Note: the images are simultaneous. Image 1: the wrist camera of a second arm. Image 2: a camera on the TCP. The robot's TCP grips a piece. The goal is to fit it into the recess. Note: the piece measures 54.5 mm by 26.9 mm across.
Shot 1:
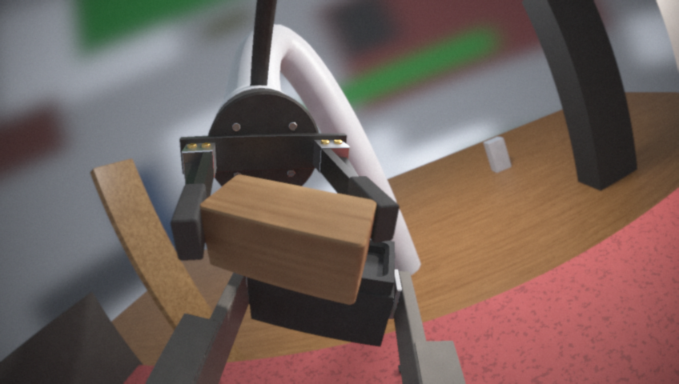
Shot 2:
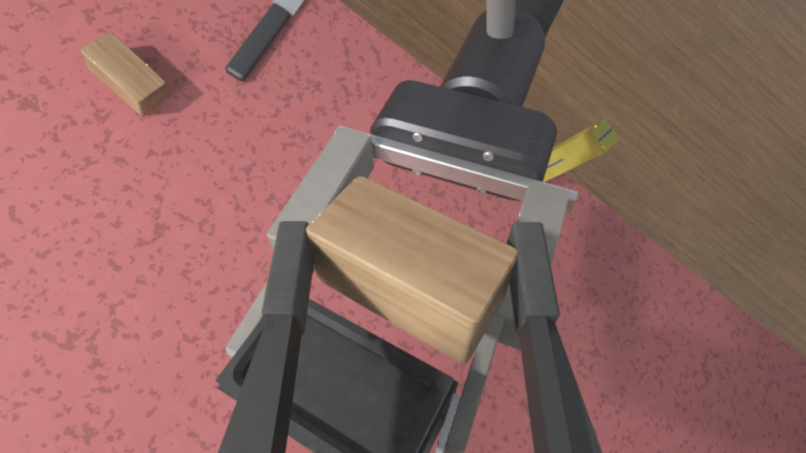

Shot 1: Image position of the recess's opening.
[327, 248]
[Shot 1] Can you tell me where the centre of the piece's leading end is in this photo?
[288, 262]
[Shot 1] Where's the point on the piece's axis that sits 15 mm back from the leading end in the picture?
[288, 229]
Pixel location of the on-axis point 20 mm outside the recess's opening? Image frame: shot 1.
[331, 211]
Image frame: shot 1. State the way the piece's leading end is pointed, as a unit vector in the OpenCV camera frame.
[-0.09, 0.88, 0.47]
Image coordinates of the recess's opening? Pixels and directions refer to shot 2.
[333, 379]
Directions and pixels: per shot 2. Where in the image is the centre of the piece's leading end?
[409, 288]
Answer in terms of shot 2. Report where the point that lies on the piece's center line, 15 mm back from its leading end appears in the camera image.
[410, 261]
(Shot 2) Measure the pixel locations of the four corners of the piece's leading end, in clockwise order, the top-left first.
[363, 227], [502, 298], [464, 364], [317, 278]
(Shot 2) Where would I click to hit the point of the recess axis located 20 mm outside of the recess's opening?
[320, 360]
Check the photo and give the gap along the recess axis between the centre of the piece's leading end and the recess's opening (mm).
11.6
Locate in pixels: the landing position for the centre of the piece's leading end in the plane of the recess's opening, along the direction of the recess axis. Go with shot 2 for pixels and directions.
[410, 302]
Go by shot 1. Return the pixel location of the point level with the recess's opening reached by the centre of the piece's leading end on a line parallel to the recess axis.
[288, 286]
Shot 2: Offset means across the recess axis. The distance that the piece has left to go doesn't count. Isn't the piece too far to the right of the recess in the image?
Yes
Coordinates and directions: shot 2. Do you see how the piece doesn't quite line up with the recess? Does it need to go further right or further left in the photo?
It needs to go further left.
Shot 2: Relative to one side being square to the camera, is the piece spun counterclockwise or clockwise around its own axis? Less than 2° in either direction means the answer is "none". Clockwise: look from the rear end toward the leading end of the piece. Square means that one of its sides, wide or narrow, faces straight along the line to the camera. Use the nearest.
clockwise
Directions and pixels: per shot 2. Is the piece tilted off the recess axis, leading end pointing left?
yes
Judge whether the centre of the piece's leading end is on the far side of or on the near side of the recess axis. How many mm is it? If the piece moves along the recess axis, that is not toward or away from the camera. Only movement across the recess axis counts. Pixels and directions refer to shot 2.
16.5 mm to the far side
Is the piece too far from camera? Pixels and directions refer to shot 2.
Yes
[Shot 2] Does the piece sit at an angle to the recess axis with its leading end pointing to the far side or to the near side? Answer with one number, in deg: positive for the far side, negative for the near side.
-6
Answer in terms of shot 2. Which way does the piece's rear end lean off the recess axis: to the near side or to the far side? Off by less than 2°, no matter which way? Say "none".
far side
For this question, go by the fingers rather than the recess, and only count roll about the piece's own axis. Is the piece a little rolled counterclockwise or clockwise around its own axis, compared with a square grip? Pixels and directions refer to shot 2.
clockwise
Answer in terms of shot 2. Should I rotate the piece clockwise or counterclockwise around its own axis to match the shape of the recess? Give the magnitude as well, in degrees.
3° counterclockwise
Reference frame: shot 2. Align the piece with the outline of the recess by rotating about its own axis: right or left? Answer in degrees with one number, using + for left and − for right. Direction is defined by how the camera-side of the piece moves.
-3
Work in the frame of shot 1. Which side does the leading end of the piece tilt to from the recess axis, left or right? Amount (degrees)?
1° right
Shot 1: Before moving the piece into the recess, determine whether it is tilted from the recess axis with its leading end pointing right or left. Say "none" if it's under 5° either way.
none
